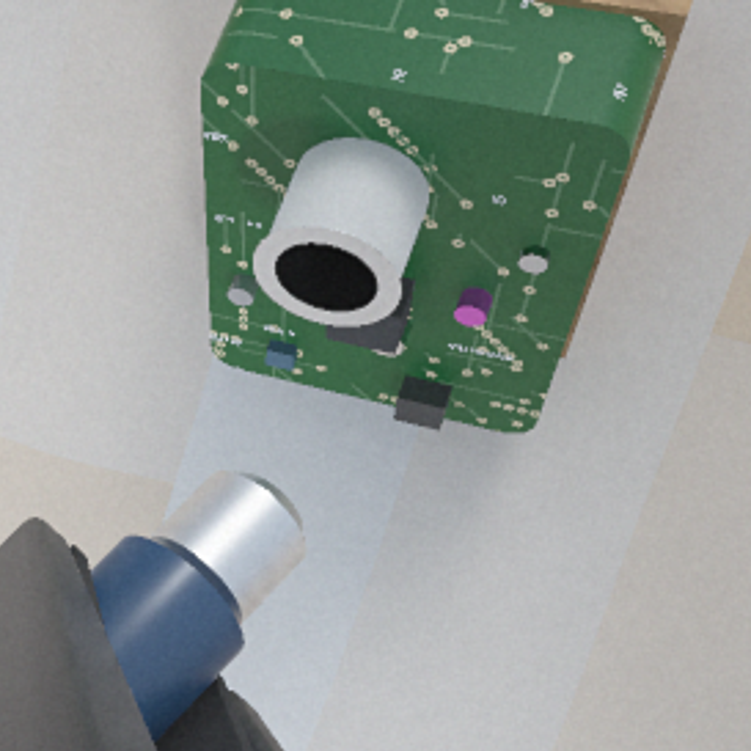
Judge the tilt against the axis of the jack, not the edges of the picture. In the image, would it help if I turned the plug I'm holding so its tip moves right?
No
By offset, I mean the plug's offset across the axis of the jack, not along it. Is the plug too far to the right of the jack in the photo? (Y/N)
Y
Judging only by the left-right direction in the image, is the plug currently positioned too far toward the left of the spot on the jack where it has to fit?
No
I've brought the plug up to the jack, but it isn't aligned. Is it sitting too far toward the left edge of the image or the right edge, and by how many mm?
The right edge, 3.4 mm
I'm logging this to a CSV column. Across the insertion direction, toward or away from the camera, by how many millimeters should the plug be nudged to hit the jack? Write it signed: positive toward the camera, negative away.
-21.5
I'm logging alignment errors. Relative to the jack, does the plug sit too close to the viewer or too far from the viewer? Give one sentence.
It sits too close to the viewer.
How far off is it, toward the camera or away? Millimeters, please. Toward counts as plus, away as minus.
+21.5 mm
